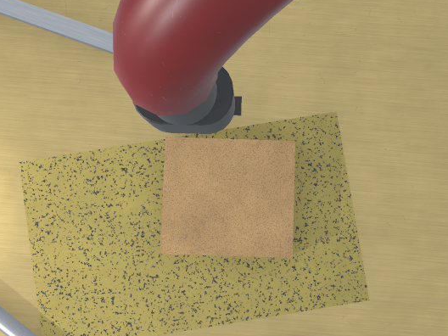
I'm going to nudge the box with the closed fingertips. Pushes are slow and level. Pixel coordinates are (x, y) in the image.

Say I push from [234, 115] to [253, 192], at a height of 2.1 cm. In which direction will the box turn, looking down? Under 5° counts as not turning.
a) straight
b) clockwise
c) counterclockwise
b
